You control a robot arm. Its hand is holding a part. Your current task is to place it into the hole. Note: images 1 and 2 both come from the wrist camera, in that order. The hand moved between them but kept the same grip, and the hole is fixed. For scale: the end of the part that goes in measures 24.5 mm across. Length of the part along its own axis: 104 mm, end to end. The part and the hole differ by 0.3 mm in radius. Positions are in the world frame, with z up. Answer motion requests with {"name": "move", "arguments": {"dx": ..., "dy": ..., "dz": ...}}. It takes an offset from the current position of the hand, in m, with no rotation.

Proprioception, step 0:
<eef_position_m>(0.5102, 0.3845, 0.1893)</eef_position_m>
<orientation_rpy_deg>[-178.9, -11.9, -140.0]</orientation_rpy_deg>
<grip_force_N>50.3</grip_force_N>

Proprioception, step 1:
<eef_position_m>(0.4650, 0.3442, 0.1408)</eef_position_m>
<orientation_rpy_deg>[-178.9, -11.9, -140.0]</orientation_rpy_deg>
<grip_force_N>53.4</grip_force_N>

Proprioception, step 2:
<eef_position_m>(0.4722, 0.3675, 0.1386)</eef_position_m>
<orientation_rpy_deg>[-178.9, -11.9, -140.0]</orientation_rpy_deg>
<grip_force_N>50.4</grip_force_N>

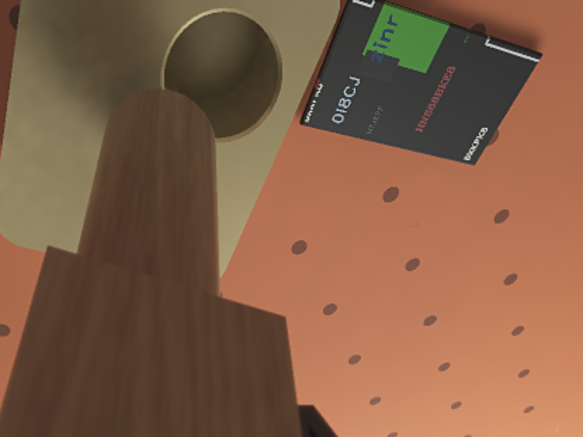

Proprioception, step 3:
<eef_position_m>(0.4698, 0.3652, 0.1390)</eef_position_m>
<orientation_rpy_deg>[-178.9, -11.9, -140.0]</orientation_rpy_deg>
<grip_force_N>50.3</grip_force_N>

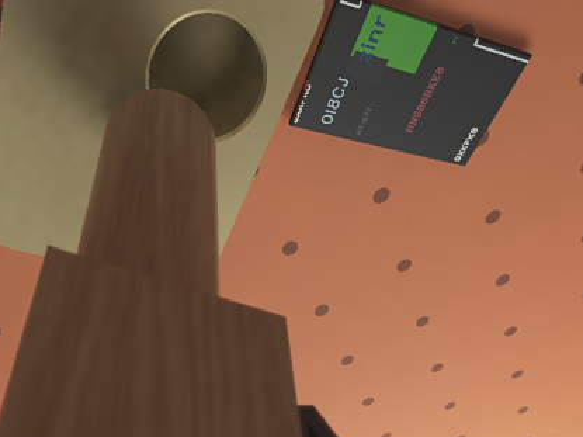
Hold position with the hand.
{"name": "move", "arguments": {"dx": 0.0000, "dy": 0.0000, "dz": 0.0000}}

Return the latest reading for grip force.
50.3 N
